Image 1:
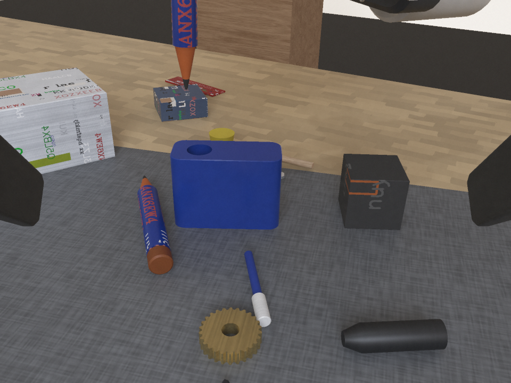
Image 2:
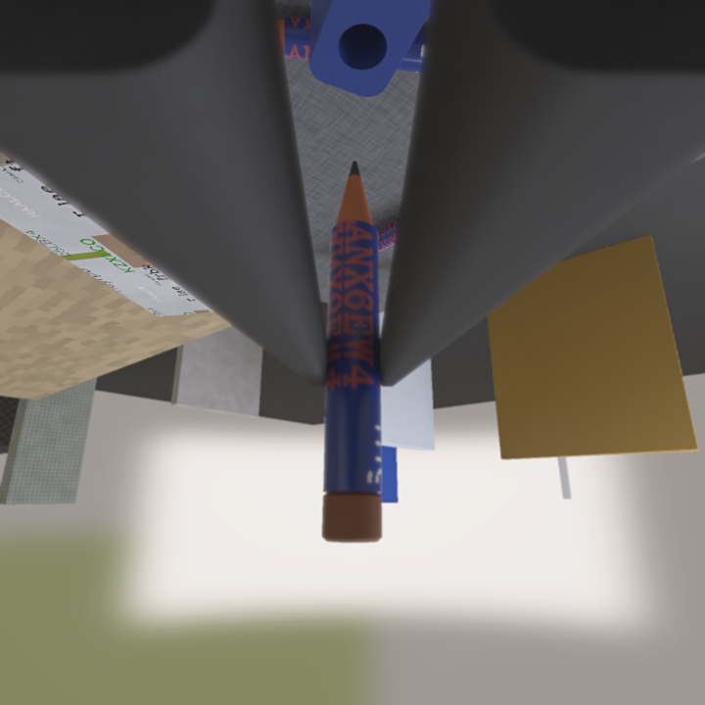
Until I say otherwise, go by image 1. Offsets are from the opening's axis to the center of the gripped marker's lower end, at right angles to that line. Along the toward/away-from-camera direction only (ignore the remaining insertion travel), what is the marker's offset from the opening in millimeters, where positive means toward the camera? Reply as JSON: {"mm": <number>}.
{"mm": -0.9}
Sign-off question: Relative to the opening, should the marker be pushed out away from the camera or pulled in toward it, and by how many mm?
In toward the camera, 0.9 mm
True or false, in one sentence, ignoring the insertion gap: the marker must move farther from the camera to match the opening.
False, it must not move farther from the camera.
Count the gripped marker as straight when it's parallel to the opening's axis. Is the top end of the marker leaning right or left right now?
Right
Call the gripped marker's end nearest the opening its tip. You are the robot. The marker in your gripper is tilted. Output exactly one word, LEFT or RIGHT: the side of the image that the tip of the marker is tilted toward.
LEFT
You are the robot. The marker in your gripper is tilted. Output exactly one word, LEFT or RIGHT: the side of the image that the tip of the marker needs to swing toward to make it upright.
RIGHT
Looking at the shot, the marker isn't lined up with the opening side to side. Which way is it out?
Left
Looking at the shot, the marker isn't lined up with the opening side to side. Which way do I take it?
Right
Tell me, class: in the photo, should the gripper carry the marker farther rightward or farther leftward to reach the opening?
It should carry it farther rightward.
